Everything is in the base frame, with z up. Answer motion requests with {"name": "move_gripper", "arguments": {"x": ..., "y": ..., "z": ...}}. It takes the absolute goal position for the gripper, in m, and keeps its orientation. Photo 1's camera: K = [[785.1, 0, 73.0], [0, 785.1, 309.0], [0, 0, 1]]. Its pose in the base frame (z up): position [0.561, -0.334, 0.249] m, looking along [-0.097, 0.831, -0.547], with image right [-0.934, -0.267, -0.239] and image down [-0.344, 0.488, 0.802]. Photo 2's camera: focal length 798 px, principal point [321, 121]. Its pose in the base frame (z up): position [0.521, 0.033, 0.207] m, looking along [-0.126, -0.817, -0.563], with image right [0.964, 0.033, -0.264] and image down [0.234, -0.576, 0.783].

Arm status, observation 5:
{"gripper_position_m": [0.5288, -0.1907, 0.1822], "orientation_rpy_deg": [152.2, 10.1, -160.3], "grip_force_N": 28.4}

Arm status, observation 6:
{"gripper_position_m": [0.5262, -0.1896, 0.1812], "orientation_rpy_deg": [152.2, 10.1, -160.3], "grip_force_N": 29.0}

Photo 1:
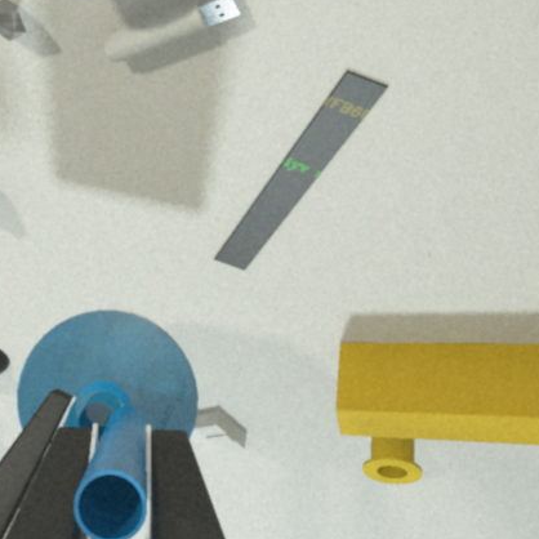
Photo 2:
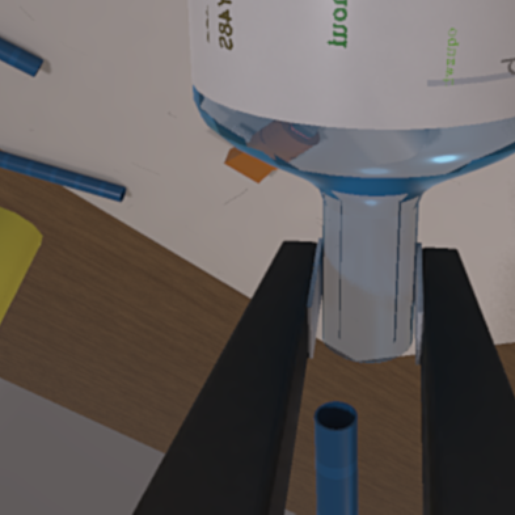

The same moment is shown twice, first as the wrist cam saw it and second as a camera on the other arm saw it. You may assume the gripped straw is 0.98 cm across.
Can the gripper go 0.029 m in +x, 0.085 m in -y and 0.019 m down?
{"name": "move_gripper", "arguments": {"x": 0.5552, "y": -0.2746, "z": 0.1622}}
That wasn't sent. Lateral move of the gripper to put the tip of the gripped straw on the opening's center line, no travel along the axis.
{"name": "move_gripper", "arguments": {"x": 0.5335, "y": -0.1850, "z": 0.1855}}
